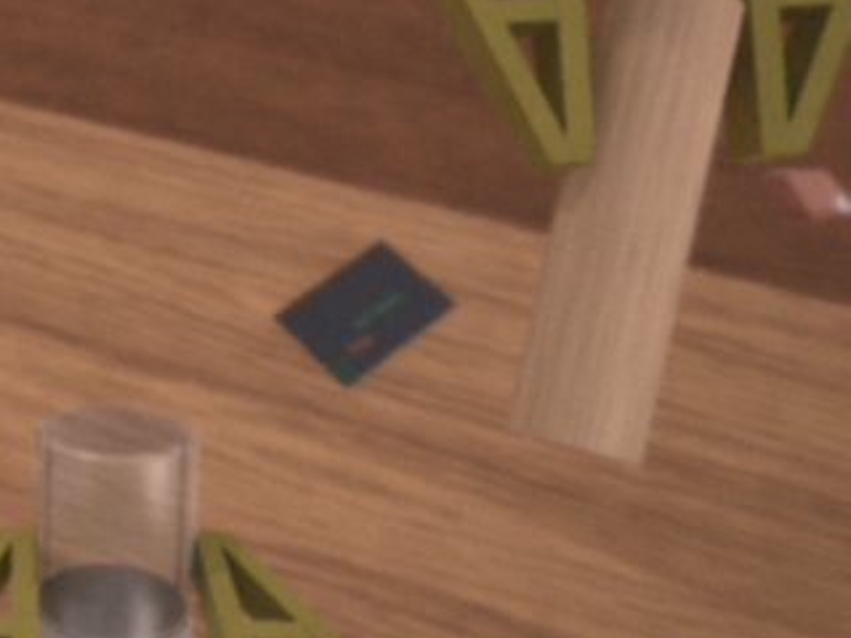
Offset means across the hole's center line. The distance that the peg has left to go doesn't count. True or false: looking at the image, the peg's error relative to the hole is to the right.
True
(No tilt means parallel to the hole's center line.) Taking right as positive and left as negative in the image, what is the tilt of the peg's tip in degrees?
-9°
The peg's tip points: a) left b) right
a
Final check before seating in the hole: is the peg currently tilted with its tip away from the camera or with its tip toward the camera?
It is tilted with its tip 17° toward the camera.
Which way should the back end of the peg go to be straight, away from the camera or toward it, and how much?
Toward the camera, 17 degrees.
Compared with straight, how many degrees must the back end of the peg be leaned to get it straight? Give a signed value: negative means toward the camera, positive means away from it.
-17°
